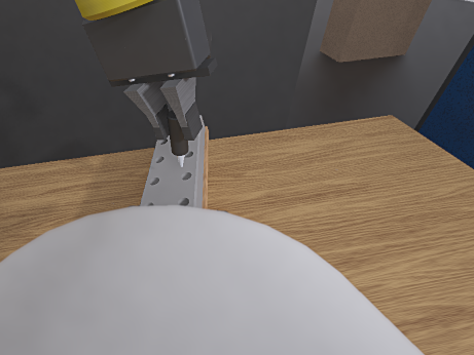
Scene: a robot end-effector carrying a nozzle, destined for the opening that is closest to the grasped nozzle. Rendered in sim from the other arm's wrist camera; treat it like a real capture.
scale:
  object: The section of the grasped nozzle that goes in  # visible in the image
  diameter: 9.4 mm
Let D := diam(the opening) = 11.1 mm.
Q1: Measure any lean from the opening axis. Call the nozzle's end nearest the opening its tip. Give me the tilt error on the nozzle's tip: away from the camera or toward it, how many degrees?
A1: Away from the camera, 7°
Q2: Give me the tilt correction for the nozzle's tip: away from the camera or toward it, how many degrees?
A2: Toward the camera, 7°
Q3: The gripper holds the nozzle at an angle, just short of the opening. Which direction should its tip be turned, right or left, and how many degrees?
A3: Right, 12 degrees
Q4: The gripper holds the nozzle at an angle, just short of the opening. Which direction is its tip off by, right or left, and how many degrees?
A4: Left, 12 degrees
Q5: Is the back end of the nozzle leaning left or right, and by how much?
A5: Right, 12°
